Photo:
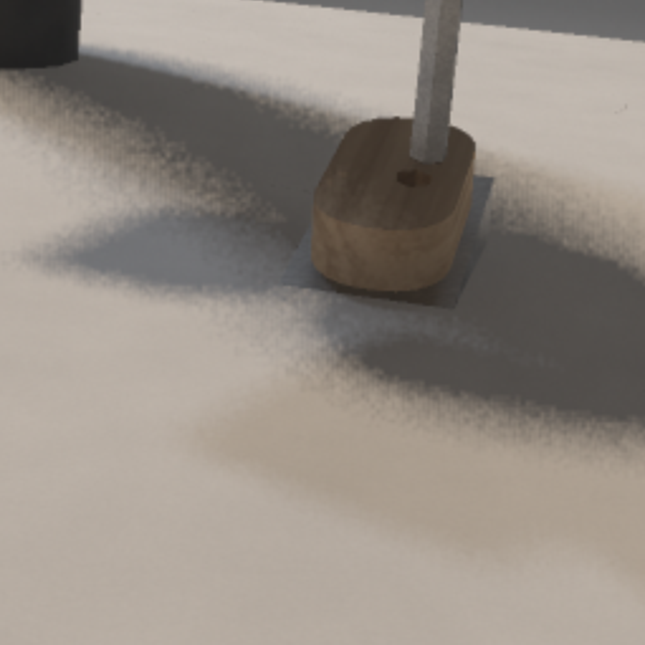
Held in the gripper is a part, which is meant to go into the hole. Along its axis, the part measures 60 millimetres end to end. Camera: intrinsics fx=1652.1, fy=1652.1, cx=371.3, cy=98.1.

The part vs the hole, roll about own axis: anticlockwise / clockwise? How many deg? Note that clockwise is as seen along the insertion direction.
Hard to tell from this view: somewhere between 12° clockwise and 19° anticlockwise. A closer look or another angle would help.
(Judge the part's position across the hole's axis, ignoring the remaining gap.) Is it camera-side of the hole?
No.
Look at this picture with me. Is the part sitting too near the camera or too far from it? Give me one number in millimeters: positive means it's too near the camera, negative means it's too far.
-5.6 mm
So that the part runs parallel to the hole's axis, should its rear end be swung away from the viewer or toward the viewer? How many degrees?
toward, 1°
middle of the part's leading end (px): (427, 157)
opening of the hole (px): (413, 178)
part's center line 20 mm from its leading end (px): (437, 65)
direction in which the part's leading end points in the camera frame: [-0.08, 0.93, 0.37]
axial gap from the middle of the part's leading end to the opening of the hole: 2.2 mm
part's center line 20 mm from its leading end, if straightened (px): (434, 66)
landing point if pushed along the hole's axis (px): (427, 167)
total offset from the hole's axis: 6.2 mm
